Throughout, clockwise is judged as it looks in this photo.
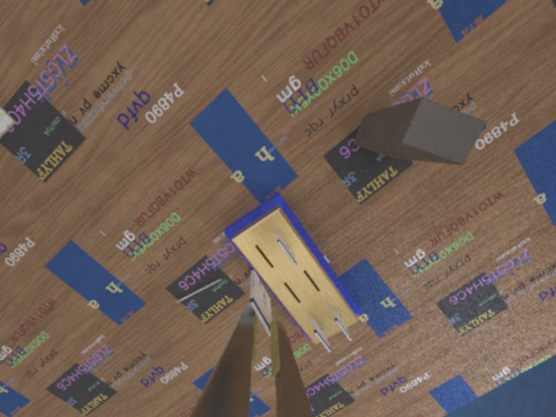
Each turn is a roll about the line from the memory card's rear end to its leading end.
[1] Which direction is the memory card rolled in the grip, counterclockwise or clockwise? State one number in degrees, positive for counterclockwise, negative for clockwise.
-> -30
